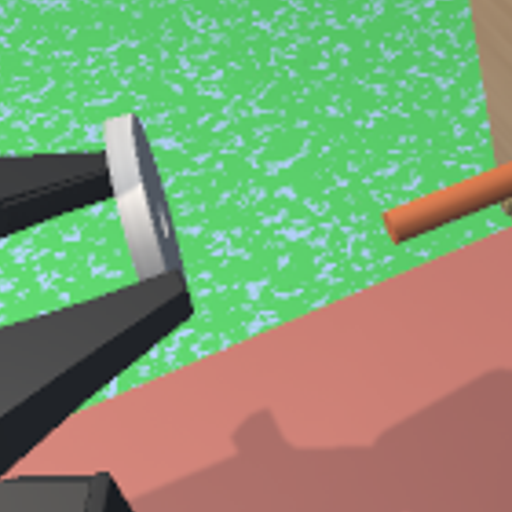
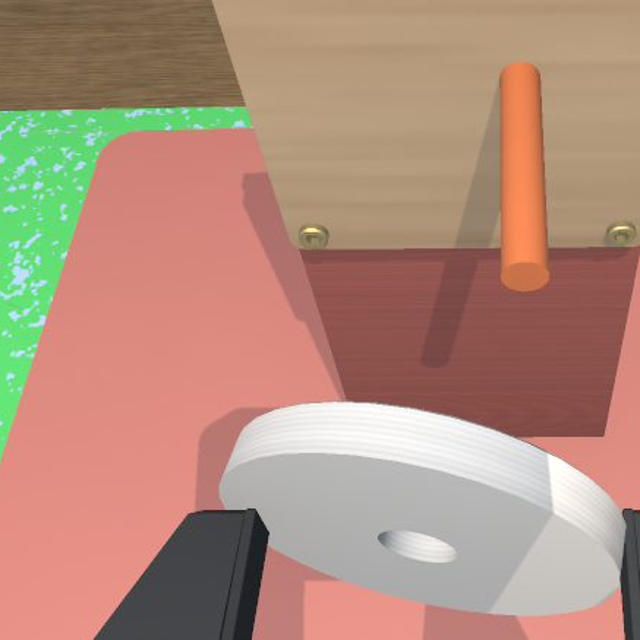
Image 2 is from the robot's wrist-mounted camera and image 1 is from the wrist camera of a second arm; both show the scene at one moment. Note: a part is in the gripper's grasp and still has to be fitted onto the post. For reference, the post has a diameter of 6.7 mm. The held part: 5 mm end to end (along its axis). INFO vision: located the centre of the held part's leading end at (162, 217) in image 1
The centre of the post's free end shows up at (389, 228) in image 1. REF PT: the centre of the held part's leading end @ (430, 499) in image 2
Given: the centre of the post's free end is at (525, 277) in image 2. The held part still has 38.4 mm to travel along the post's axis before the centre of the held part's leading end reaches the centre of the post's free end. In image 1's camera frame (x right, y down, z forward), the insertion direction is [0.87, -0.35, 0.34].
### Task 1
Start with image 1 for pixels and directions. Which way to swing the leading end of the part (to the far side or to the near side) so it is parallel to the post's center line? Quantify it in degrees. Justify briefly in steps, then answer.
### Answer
If it were straight, the part would be seen about 85° from end-on
It's seen about 95° from end-on
Its back end leans 95 - 85 = 10° to the far side, so its leading end points to the near side
Answer: far side, 10°

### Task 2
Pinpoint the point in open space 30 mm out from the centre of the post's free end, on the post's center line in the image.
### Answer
(241, 288)

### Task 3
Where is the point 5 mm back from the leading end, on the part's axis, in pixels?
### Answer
(135, 224)

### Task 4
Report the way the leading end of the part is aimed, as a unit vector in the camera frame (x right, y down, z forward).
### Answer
[0.95, -0.25, 0.18]

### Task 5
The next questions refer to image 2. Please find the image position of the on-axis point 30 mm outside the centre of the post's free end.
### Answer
(530, 478)

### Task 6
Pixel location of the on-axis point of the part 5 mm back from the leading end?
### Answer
(417, 546)

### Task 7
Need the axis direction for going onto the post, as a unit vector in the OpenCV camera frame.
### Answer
[-0.01, -0.83, 0.56]

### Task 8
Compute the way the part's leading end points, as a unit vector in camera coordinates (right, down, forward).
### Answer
[0.19, -0.82, 0.55]

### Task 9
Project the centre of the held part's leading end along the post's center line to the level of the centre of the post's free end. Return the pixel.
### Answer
(442, 210)

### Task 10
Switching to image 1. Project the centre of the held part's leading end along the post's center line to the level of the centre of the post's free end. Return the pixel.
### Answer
(356, 143)

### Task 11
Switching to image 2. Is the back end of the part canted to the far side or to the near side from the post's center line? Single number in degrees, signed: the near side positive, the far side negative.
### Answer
-1

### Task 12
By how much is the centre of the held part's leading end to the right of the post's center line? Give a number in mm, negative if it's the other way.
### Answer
-10.8

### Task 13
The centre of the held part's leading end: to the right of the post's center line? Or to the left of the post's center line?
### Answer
left
